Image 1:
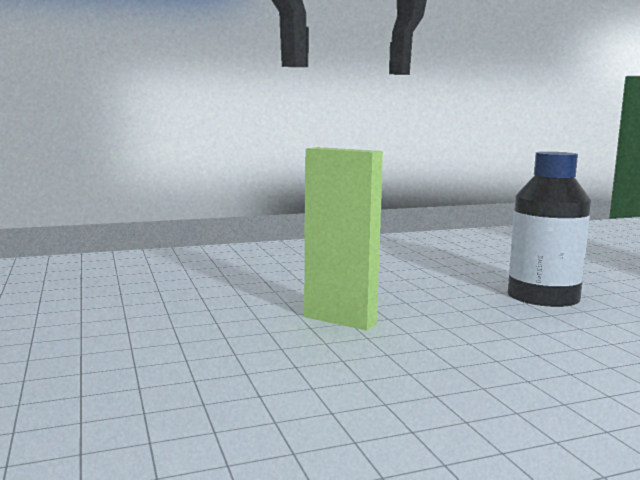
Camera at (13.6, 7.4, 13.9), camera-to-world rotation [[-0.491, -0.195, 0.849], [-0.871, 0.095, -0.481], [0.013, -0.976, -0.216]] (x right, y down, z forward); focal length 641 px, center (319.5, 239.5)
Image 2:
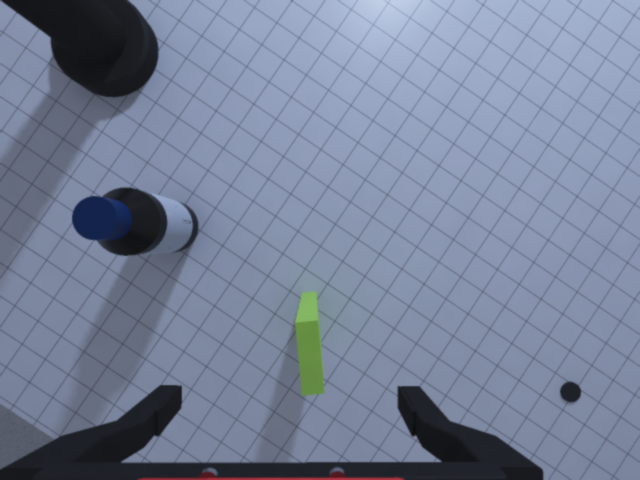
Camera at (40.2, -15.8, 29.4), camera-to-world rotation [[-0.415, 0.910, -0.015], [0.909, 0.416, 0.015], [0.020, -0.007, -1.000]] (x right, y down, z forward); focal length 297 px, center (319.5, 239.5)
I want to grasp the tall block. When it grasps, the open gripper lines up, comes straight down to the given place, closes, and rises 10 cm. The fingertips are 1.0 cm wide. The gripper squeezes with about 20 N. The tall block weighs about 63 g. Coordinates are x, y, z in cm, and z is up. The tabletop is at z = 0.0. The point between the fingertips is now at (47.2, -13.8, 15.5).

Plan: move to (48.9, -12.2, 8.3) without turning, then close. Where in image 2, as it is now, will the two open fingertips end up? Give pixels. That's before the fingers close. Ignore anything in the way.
(238, 374) and (379, 375)

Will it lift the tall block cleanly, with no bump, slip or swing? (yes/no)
yes
